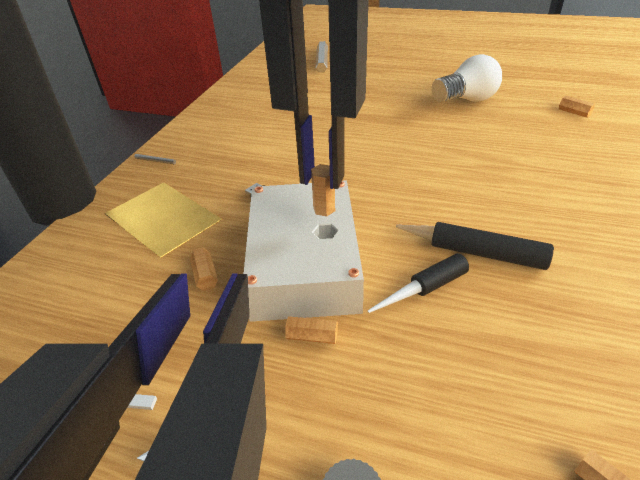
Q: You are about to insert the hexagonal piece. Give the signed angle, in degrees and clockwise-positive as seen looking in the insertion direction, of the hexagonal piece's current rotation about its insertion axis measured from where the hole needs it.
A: +21°
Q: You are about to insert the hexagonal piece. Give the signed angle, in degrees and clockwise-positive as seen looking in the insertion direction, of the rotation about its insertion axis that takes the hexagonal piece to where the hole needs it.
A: -21°
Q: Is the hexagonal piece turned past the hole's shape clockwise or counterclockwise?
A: clockwise
